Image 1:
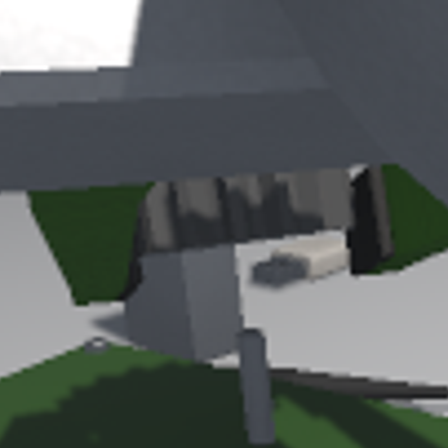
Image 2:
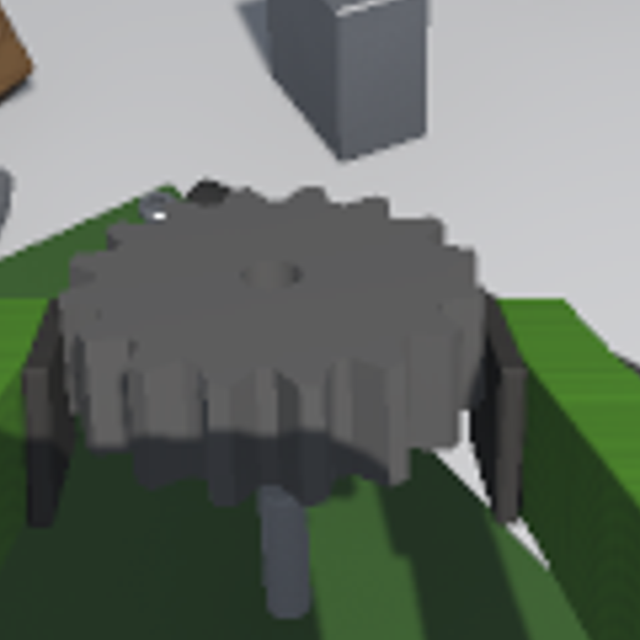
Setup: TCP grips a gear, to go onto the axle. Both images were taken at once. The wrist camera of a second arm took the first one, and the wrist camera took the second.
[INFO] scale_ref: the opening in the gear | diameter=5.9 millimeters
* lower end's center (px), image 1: (240, 242)
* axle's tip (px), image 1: (249, 331)
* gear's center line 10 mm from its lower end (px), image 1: (230, 182)
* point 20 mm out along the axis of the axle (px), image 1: (237, 219)
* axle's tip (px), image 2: (281, 483)
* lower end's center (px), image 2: (275, 382)
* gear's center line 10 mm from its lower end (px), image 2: (272, 294)
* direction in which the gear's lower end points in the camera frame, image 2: [0.04, 0.93, 0.37]
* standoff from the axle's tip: 16.1 mm
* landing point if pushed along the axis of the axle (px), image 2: (281, 486)
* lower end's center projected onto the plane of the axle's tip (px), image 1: (250, 332)
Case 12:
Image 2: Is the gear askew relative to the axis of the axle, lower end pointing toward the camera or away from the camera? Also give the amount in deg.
toward, 16 degrees
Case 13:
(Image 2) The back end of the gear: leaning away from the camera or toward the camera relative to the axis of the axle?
away
